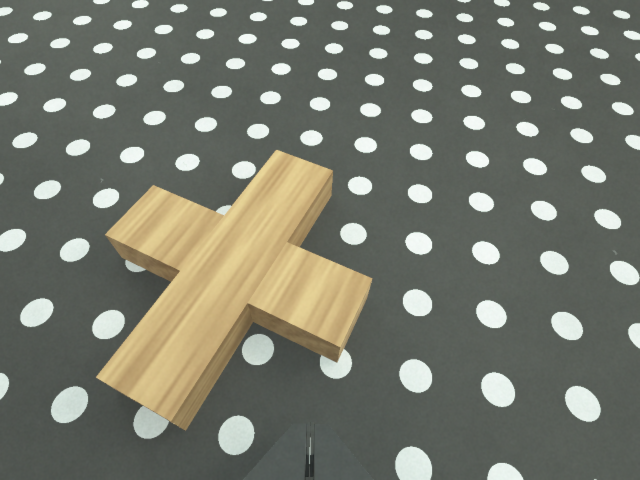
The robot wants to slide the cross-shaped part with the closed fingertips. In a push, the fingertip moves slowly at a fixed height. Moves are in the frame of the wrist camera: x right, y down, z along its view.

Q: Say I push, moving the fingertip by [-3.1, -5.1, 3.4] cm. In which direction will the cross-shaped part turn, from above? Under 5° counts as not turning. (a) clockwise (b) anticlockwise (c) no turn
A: c
